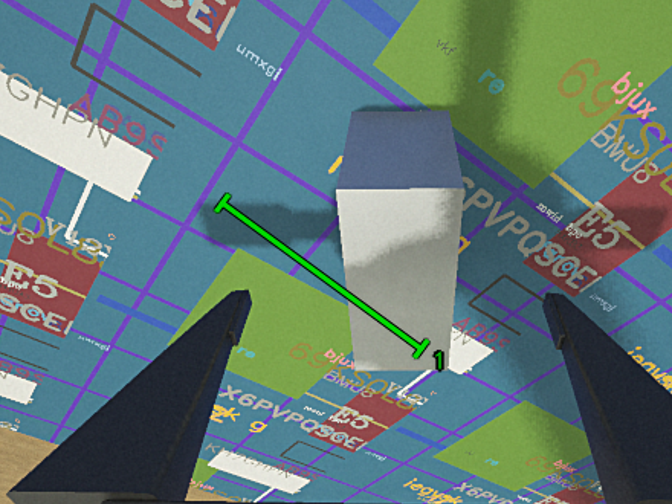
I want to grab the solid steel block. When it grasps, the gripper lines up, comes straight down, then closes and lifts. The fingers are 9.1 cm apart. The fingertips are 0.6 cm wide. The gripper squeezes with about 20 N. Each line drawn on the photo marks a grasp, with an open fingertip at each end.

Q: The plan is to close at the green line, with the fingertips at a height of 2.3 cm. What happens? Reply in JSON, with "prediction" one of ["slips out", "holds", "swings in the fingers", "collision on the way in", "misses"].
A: {"prediction": "slips out"}
